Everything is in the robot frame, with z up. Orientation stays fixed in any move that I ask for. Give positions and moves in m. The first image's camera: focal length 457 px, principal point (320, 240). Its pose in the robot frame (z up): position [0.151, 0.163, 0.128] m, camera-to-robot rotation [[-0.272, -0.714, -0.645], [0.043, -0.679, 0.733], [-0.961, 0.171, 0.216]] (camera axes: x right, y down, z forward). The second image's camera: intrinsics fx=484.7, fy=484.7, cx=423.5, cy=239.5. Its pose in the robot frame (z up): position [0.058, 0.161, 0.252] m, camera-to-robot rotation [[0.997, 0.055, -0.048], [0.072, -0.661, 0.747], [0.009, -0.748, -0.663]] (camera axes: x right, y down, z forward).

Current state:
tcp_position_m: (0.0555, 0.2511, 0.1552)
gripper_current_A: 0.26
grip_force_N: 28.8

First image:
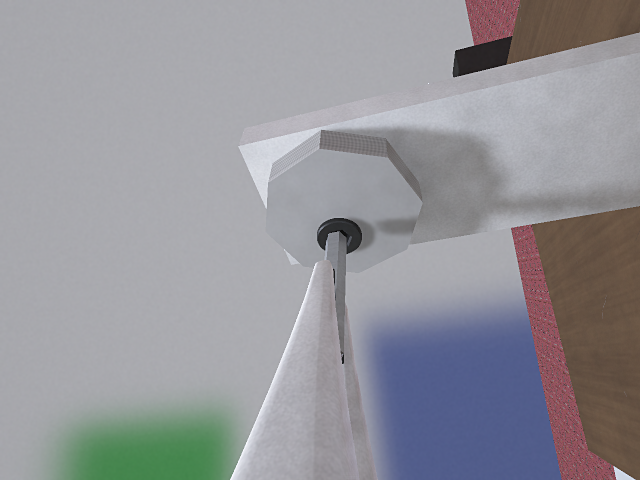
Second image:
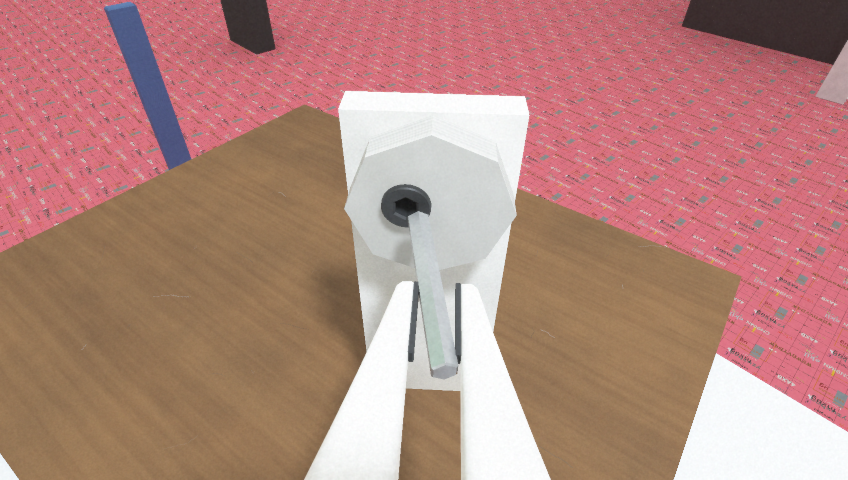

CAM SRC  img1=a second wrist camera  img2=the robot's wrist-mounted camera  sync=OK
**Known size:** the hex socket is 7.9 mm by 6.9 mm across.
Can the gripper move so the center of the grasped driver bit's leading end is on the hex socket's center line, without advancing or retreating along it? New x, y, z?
(0.0513, 0.2510, 0.1553)
